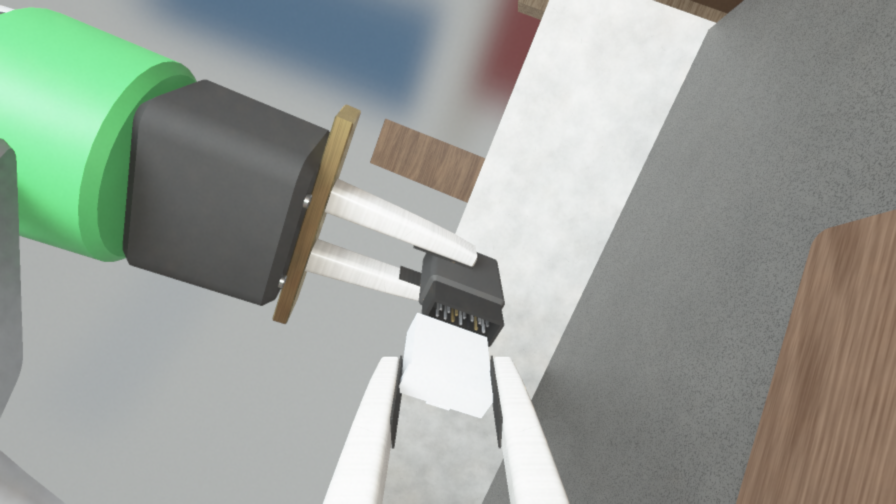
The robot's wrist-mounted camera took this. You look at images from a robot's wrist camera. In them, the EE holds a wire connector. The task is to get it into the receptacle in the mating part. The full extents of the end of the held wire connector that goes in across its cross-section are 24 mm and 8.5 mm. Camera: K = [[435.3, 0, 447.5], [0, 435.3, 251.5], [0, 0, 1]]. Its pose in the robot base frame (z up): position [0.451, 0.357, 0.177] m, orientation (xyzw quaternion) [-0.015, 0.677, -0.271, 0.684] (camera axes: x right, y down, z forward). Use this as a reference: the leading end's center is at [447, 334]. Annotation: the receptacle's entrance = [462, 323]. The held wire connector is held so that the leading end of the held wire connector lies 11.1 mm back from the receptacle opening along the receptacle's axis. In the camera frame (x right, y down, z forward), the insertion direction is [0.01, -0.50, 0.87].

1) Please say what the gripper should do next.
Shift the wire connector 5.2 mm right and 4.8 mm away from the camera. Then slide it straight in.
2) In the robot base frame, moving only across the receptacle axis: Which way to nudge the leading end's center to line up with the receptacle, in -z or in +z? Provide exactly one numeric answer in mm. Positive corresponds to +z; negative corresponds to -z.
-6.2
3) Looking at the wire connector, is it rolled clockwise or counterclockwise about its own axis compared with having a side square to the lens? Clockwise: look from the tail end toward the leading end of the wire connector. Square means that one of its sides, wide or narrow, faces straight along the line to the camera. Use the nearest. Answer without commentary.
clockwise
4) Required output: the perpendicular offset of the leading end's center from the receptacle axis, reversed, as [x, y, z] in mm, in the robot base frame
[3.3, 0.6, -6.2]
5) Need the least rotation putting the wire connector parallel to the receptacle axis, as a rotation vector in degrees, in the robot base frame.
[0, 0, 0]
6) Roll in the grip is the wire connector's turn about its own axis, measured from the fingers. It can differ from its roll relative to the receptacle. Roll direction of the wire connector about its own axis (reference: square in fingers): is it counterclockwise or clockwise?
clockwise
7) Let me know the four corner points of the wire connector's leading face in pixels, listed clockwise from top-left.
[417, 312], [486, 337], [475, 355], [407, 331]
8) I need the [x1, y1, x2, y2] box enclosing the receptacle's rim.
[424, 301, 500, 344]
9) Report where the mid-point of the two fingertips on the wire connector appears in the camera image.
[446, 368]
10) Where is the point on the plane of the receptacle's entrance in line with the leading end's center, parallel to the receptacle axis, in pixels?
[447, 312]
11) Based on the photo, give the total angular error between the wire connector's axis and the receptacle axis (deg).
0°
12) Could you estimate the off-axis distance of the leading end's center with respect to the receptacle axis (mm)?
7.1 mm
